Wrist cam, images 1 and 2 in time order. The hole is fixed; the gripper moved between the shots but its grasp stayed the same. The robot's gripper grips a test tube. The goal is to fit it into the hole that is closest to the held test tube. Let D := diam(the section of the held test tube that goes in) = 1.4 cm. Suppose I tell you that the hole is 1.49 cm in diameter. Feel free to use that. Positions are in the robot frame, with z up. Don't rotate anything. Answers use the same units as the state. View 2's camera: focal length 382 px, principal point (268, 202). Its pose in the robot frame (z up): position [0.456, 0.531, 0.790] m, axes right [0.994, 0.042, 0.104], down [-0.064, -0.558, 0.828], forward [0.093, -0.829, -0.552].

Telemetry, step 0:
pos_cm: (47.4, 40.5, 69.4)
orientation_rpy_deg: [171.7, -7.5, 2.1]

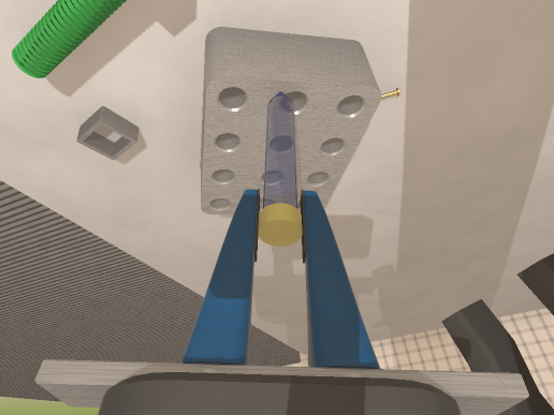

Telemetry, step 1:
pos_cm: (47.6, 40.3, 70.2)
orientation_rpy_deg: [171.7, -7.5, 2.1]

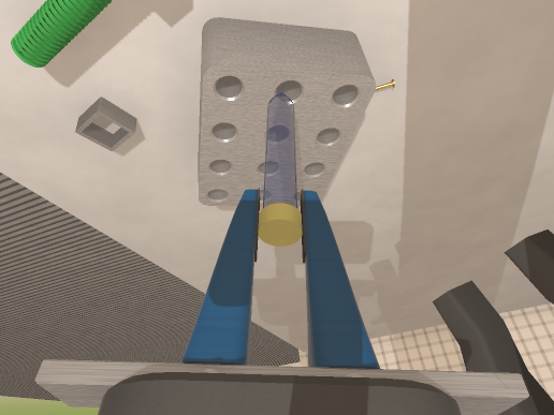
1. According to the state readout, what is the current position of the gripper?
(47.6, 40.3, 70.2)

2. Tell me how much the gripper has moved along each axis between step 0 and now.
(0.2, -0.2, 0.8)
